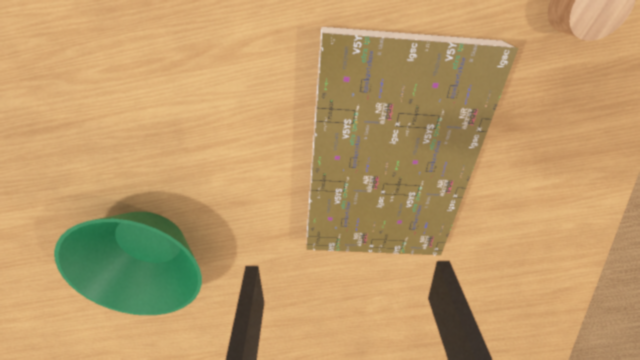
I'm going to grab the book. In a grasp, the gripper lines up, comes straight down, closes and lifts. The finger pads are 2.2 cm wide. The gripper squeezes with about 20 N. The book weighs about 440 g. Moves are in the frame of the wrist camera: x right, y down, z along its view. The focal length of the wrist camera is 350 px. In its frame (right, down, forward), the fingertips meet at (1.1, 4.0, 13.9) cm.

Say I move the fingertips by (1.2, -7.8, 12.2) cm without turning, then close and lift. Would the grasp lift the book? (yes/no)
no

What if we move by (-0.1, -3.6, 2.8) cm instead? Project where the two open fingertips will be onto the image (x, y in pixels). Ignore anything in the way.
(270, 189) and (410, 186)

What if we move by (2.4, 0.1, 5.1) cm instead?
(321, 257) and (444, 254)

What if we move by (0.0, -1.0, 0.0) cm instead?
(262, 257) and (431, 253)

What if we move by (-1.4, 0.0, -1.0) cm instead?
(220, 290) and (401, 285)

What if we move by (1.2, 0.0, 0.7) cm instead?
(292, 277) and (453, 273)

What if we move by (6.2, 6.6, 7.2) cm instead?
(384, 357) and (495, 354)

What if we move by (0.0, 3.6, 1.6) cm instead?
(268, 352) and (419, 348)
